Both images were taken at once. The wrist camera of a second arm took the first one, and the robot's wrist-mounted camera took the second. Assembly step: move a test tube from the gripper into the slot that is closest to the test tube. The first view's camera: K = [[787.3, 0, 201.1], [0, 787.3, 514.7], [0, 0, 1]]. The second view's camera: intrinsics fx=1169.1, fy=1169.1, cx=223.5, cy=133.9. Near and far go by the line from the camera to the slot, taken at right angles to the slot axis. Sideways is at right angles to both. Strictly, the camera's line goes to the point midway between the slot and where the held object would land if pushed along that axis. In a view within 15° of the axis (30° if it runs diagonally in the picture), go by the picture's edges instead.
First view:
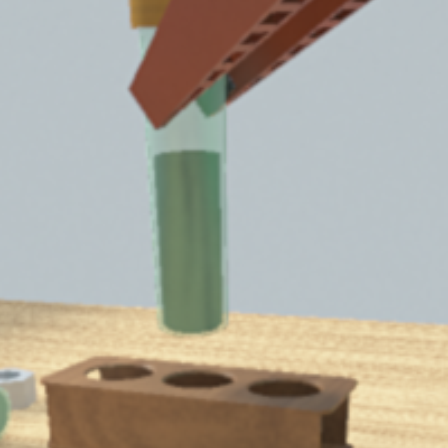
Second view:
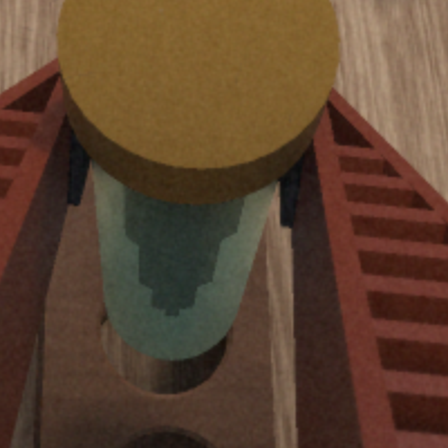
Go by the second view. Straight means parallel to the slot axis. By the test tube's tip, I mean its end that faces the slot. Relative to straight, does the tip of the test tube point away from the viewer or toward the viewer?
away

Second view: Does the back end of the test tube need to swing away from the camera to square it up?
Yes

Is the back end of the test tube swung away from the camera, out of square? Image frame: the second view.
No

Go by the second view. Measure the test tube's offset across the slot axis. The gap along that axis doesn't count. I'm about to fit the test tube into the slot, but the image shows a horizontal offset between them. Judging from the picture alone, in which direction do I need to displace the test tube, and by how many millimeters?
Right, 2.4 mm.

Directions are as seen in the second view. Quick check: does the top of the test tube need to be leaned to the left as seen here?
No.

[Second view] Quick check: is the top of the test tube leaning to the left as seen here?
Yes.

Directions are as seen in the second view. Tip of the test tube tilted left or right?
Right
